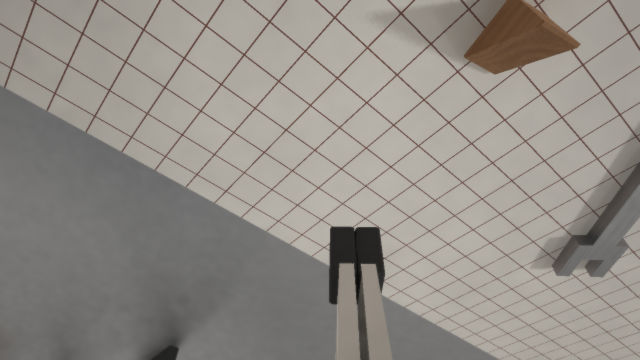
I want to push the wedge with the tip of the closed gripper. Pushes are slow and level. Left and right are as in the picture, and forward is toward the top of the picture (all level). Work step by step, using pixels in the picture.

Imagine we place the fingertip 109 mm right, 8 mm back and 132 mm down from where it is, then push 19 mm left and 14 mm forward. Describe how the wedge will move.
Center of mass: (519, 36)
Path: (522, 84) to (498, 61)
Looking along the push, its line passes 16 mm left of the center of mass.
Pushing on the left turns it clockwise.
Answer: It slides, and turns clockwise by about 35° (seen from above).
